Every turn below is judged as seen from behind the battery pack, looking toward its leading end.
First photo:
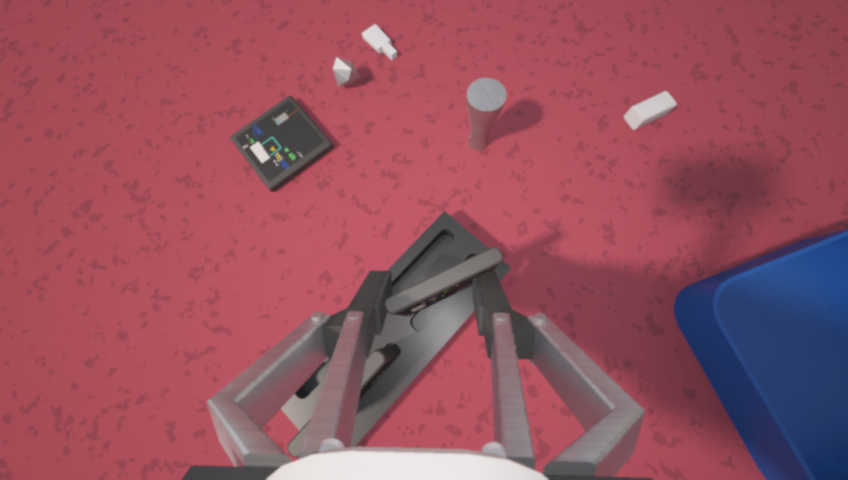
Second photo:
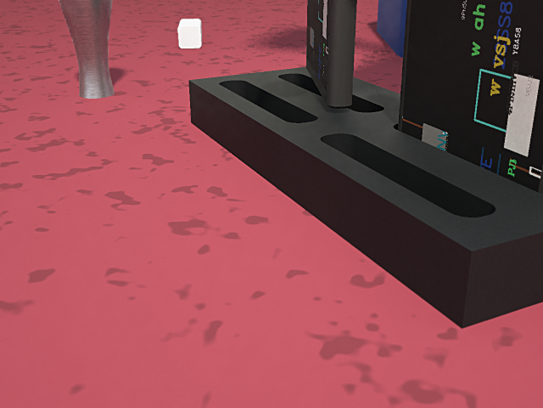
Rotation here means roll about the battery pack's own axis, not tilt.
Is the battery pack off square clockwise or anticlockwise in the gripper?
Anticlockwise
